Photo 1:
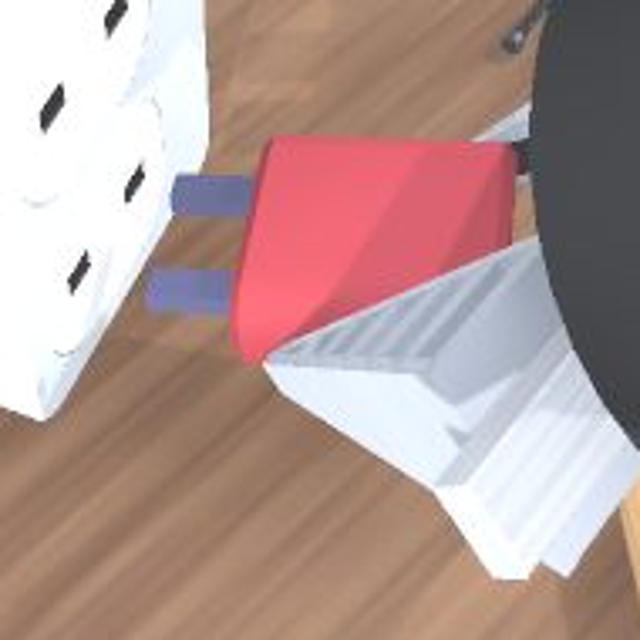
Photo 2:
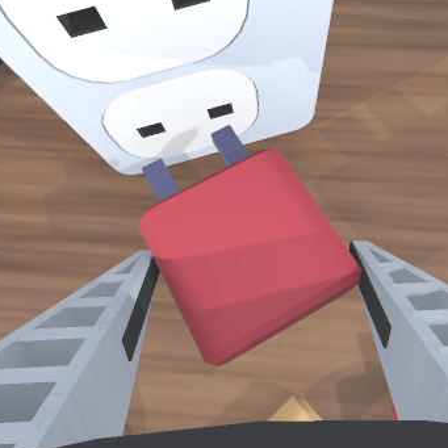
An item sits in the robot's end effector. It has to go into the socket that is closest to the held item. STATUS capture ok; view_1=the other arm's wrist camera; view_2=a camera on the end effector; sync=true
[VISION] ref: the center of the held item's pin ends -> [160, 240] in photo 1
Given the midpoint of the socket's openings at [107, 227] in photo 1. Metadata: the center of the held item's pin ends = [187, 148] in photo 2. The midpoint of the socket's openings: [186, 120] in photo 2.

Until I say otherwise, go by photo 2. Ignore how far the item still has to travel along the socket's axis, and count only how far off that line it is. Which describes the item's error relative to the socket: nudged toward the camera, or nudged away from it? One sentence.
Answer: It's nudged toward the camera.
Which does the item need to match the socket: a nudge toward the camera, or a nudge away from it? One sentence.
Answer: It needs a nudge away from the camera.
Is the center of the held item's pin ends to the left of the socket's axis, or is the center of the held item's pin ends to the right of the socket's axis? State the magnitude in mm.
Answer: left, 1.8 mm
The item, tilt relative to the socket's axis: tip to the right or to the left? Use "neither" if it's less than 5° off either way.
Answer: left
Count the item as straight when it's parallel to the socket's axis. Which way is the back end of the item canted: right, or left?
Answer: It's canted right.
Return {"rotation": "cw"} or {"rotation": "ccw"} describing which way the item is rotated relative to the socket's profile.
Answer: {"rotation": "cw"}
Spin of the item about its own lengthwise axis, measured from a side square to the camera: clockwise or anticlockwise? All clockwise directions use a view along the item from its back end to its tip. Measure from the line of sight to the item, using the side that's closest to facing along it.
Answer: clockwise
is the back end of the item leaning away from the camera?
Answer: no
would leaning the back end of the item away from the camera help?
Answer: yes
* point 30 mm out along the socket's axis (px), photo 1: [265, 279]
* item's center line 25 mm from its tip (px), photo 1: [305, 247]
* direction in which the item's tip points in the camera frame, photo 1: [-0.97, -0.07, 0.25]
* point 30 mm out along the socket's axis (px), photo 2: [209, 209]
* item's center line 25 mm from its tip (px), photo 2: [226, 216]
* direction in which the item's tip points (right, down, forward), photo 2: [-0.49, -0.82, 0.30]
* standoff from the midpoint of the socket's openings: 11.3 mm
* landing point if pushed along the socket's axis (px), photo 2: [178, 115]
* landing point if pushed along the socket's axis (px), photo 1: [101, 220]
